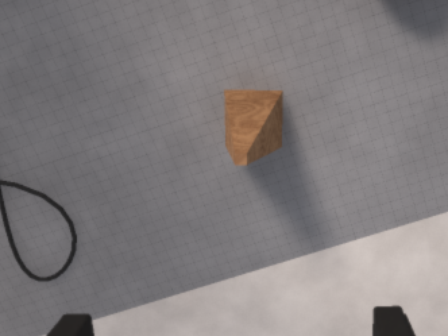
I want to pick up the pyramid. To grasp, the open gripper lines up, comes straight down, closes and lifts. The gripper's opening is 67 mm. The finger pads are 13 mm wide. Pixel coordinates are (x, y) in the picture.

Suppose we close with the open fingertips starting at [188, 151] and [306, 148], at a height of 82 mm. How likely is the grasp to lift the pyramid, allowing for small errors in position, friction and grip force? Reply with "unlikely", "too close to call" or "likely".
likely
